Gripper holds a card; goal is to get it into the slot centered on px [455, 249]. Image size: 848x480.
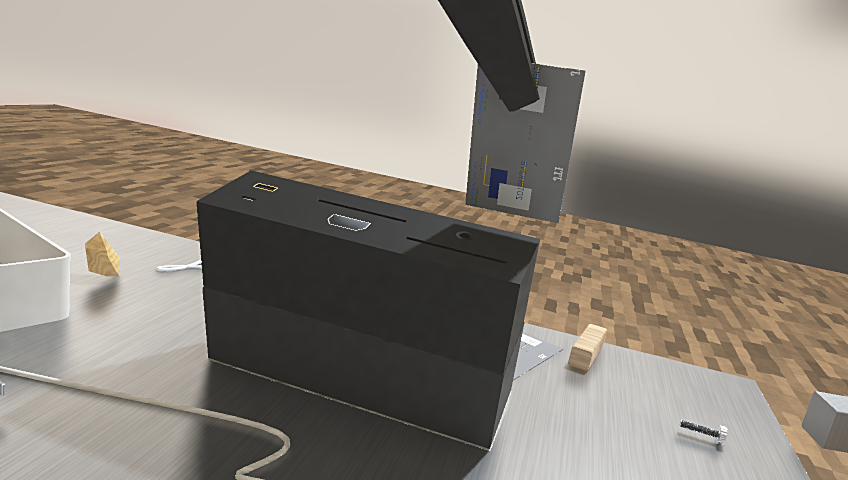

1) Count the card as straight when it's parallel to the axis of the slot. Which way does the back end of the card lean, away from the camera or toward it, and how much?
Toward the camera, 4 degrees.
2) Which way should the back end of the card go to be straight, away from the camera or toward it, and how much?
Away from the camera, 4 degrees.
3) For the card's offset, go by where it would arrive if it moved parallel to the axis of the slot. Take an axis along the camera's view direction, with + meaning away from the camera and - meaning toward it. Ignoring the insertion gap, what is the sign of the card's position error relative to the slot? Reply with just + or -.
+
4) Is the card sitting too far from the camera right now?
Yes
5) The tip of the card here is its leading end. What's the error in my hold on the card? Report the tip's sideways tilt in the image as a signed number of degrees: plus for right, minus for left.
2°
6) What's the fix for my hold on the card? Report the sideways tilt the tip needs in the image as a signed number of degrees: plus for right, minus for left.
-2°
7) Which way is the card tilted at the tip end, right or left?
Right
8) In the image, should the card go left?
Yes
